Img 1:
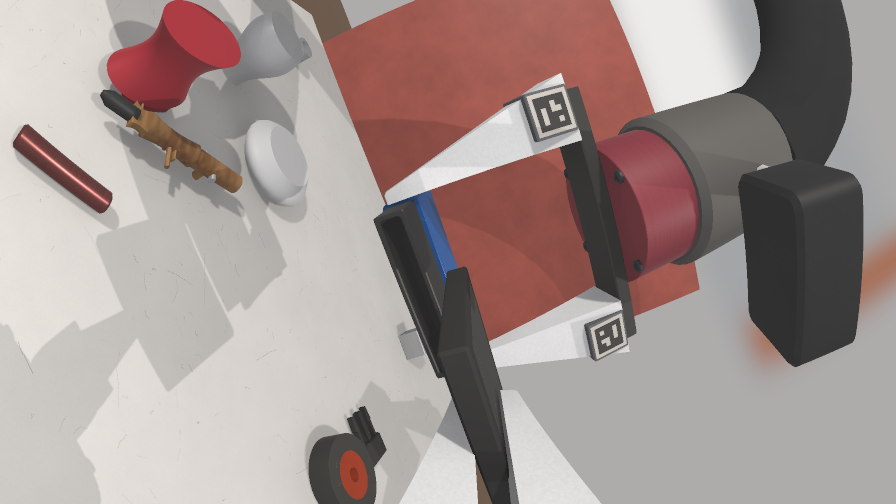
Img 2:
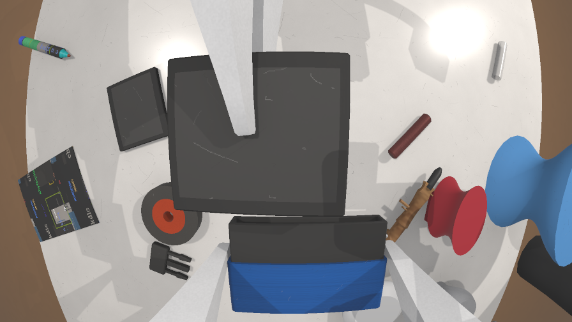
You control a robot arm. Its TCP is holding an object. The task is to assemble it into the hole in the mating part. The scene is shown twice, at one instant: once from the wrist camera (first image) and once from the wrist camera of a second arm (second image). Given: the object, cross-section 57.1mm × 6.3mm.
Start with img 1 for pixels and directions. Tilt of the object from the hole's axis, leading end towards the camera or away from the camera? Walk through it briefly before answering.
Leading end at (481, 349)
50 mm back along its center line: (489, 458)
If it were straight, that would be at (467, 464)
The difference has a component of 9.7 px towards the camera
At about 3.14 px/mm, that's 9.7 / 3.14 = 3.1 mm
Its back end leans asin(3.1 / 50) = 4° that way, so its leading end points away from the camera
So: Away
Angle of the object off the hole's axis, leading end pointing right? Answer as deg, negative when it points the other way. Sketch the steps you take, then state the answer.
Leading end at (481, 349)
50 mm back along its center line: (489, 458)
If it were straight, that would be at (467, 464)
The difference has a component of 18.9 px right
At about 4.57 px/mm, that's 18.9 / 4.57 = 4.1 mm
Its back end leans asin(4.1 / 50) = 5° that way, so its leading end points left
So: -5
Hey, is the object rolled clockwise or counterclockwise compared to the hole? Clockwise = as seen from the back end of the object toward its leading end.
Clockwise
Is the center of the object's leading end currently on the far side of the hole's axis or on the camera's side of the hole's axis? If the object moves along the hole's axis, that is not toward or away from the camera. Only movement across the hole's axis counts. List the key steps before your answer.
Img 1: leading end at (481, 349), hole at (420, 301)
Img 2: leading end at (256, 212), hole at (308, 220)
Let g be the gap along the axis, d the offset away from img 1's camera, and s the offset to the right in img 1
s ≈ 22.8 mm
In img 1 it looks 6.2 mm out along the axis: 0.45 g + 0.88 d - 0.17 s = 6.2
In img 2 it looks 2.1 mm out along the axis: 0.95 g + 0.14 d - 0.27 s = 2.1
Solving: g = 7.6 mm, d = 7.6 mm
So: Far side
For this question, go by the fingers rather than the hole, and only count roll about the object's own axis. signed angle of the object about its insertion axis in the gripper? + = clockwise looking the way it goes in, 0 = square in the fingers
-16°
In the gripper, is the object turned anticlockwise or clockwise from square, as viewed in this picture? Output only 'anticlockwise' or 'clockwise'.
anticlockwise
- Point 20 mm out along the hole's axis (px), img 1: (407, 330)
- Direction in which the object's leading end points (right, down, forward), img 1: [0.02, -0.26, 0.97]
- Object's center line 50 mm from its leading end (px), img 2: (255, 54)
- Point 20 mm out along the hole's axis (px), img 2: (309, 169)
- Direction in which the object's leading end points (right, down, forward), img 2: [-0.01, 0.98, 0.18]
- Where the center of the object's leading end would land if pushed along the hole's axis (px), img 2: (256, 233)
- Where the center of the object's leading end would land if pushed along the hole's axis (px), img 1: (482, 338)
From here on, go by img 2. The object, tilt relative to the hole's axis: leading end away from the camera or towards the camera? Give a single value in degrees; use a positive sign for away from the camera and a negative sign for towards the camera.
6
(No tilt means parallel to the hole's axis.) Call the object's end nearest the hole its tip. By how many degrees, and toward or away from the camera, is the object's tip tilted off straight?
6 degrees, away from the camera.
